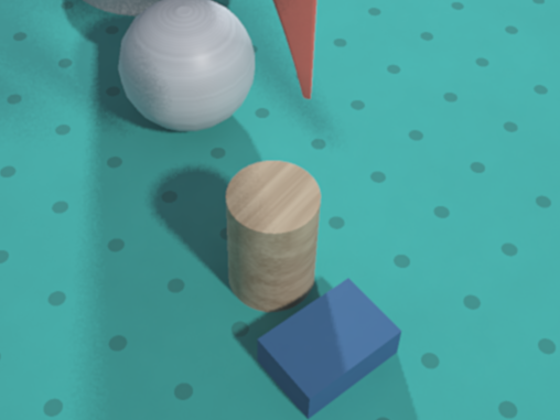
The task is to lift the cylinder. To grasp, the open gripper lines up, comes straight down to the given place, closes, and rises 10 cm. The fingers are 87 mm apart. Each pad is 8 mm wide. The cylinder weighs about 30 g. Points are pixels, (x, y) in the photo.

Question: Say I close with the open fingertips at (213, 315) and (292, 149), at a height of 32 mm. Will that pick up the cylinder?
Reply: Yes.
